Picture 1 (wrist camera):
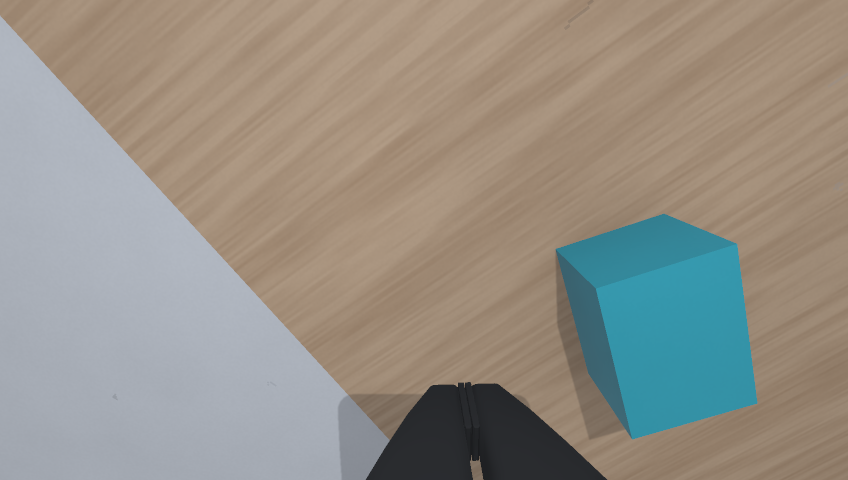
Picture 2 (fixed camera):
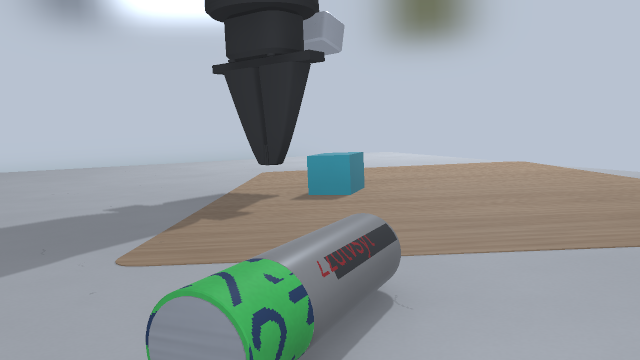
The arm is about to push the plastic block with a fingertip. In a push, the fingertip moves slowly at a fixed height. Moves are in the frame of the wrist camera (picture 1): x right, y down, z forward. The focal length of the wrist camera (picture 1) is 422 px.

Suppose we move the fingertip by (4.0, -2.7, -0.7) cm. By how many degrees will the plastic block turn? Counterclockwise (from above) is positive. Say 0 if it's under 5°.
-50

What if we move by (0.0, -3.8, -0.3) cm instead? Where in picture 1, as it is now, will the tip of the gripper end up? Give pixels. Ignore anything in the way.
(465, 227)
